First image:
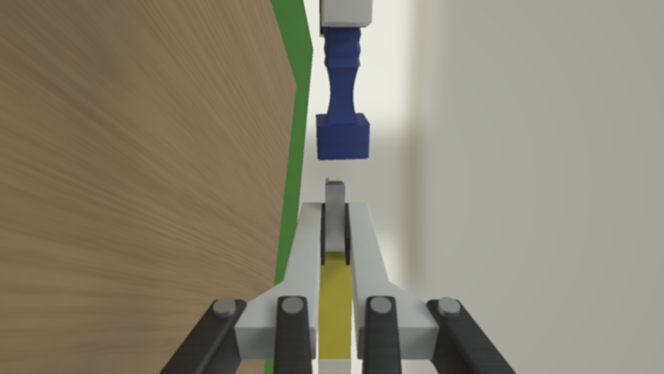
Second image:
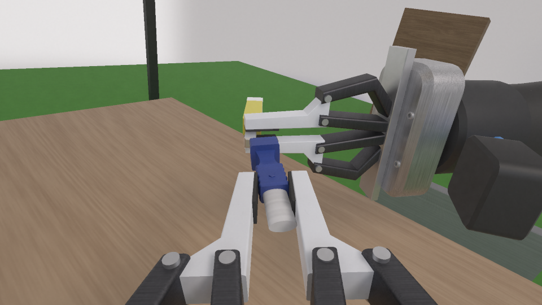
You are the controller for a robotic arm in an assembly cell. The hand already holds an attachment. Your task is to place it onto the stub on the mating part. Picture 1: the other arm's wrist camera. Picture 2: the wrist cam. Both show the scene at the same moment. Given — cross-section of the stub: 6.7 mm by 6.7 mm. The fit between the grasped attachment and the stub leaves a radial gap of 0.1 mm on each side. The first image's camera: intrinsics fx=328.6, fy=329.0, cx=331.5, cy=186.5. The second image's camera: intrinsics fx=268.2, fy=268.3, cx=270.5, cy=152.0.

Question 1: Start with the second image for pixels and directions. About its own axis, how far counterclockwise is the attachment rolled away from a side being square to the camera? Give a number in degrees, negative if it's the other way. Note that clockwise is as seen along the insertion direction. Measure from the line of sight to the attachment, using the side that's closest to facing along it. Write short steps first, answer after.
Across its leading end, its midline runs from [250, 150] to [276, 148]
Square to the camera, that would run from [250, 152] to [276, 145]
So it's rolled about 11° clockwise
=> -11
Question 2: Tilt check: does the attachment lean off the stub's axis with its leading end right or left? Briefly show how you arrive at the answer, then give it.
Leading end at [263, 149]
50 mm back along its center line: [277, 205]
If it were straight, that would be at [262, 204]
The difference has a component of 15.8 px right
At about 2.54 px/mm, that's 15.8 / 2.54 = 6.2 mm
Its back end leans asin(6.2 / 50) = 7° that way, so its leading end points left
=> Left
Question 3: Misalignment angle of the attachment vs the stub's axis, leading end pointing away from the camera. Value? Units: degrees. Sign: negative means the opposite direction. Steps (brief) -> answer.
If it were straight, the attachment would be seen about 26° from end-on
It's seen about 27° from end-on
Its back end leans 27 - 26 = 1° away from the camera, so its leading end points towards the camera
=> -1
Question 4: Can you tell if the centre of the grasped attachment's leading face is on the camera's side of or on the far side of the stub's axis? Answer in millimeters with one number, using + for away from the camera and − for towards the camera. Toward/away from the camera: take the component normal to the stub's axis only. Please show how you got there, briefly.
The second image: leading end at [263, 149], stub at [249, 143]
The first image: leading end at [341, 151], stub at [335, 178]
Let g be the gap along the axis, d the offset away from the second image's camera, and s the offset to the right in the second image
s ≈ 8.1 mm
In the second image it looks 2.2 mm out along the axis: 0.42 g + 0.91 d - 0.05 s = 2.2
In the first image it looks 8.4 mm out along the axis: 0.96 g + 0.01 d - 0.29 s = 8.4
Solving: g = 11.2 mm, d = -2.3 mm
=> -2.3
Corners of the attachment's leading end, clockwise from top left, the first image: [316, 144], [362, 143], [369, 159], [317, 161]
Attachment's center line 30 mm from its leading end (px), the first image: [341, 44]
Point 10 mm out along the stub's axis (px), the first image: [335, 149]
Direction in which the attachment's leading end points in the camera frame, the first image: [0.01, 0.90, 0.43]
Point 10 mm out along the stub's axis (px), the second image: [248, 150]
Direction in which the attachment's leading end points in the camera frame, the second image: [-0.14, -0.45, 0.88]
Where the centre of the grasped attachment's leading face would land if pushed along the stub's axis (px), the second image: [263, 141]
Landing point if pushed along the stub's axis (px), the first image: [341, 186]
